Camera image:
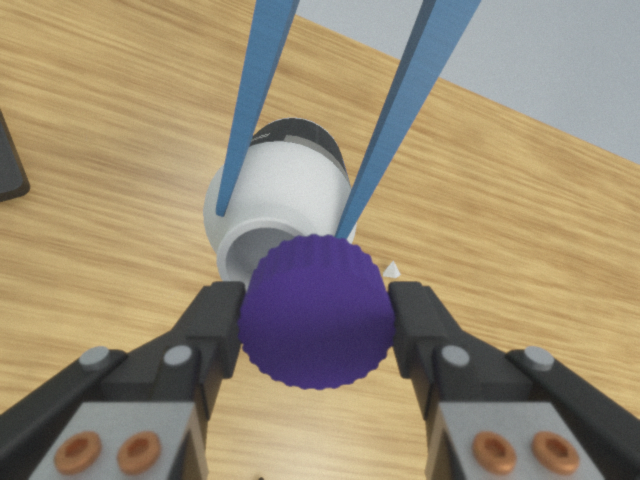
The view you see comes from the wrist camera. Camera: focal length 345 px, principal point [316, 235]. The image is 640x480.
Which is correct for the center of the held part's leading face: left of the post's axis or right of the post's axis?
right

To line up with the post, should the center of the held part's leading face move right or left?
left

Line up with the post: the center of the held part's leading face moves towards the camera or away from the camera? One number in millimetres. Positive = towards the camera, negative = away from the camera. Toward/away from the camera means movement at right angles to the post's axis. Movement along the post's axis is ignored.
+0.1

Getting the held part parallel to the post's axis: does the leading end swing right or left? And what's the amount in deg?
0°

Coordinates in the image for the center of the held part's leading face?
[316, 294]

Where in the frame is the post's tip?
[268, 266]

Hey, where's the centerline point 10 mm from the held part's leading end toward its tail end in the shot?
[316, 317]

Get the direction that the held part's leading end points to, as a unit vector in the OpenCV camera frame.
[0.00, -0.42, 0.91]

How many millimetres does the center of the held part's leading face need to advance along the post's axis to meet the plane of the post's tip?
11.1 mm

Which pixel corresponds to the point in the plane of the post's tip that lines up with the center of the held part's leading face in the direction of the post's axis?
[316, 272]

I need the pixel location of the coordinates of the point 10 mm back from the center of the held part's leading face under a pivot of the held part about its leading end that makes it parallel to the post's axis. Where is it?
[316, 317]
